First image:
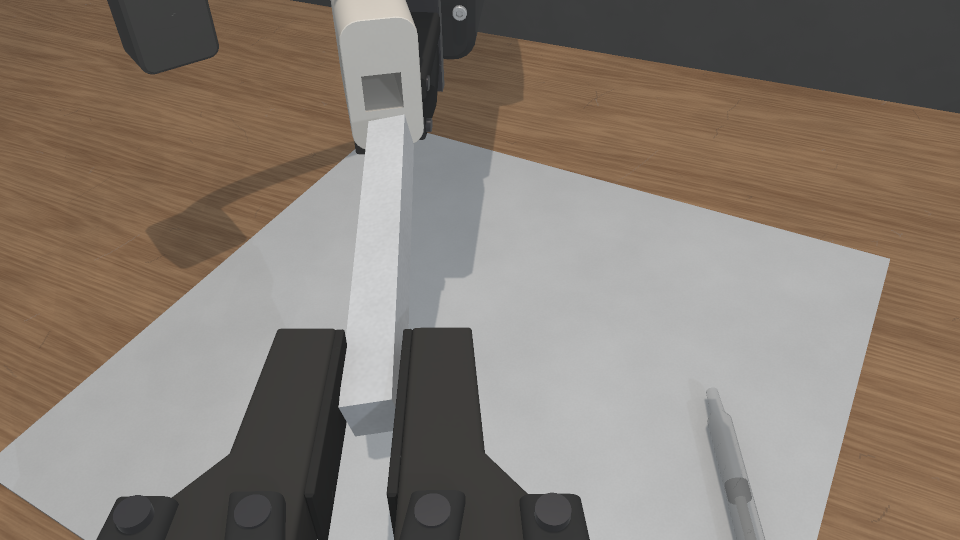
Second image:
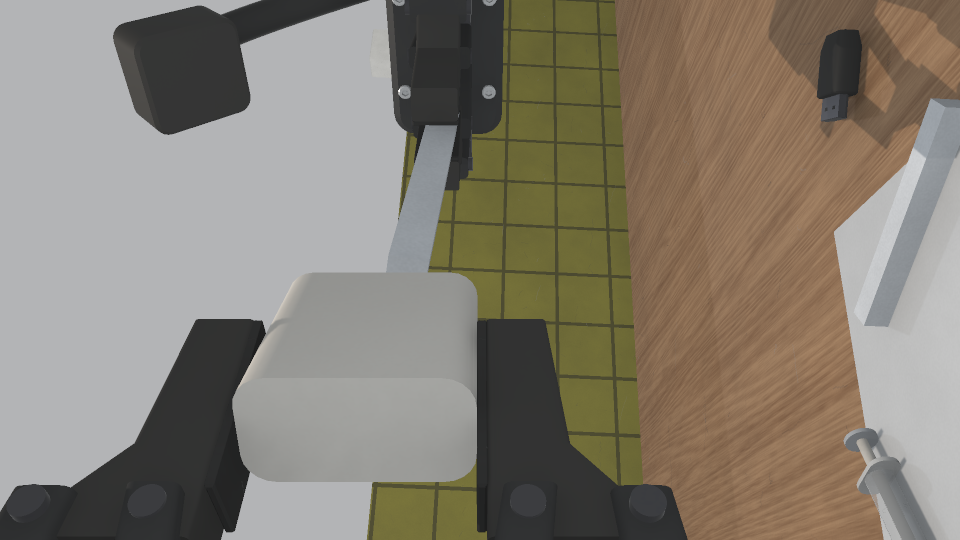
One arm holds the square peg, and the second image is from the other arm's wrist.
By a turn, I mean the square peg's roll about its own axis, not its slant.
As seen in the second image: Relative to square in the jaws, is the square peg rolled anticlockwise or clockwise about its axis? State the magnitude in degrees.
clockwise, 10.2°
